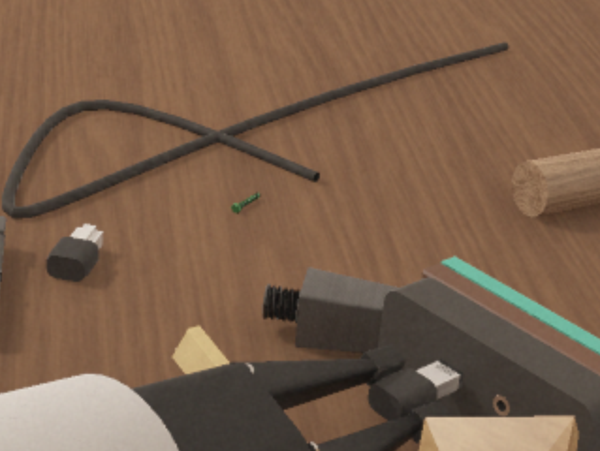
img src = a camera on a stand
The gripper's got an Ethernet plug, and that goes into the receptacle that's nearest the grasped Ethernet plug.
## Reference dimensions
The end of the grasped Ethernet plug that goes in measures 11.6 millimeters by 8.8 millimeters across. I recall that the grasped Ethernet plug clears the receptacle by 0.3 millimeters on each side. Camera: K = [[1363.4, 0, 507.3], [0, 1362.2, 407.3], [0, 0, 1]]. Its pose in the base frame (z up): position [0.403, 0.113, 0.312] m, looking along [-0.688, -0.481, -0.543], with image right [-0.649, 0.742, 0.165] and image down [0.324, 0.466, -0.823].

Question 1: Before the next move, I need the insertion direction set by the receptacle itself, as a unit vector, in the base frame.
[-1.00, 0.00, 0.00]
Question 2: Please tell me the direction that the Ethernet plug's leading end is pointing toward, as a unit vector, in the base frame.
[-1.00, 0.00, 0.00]
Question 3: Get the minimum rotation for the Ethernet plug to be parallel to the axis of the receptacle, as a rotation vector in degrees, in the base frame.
[0, 0, 0]
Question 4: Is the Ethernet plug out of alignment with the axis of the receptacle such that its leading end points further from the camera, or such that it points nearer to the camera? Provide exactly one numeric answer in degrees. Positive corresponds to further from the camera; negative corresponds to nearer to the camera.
0
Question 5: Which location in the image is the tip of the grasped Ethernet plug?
(448, 375)
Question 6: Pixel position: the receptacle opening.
(450, 374)
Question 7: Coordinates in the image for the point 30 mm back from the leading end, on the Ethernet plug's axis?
(391, 400)
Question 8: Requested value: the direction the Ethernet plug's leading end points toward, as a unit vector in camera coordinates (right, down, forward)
[0.65, -0.32, 0.69]
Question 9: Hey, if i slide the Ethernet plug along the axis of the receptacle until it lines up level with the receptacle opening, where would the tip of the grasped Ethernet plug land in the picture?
(452, 373)
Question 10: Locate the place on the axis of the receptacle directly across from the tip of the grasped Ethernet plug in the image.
(446, 376)
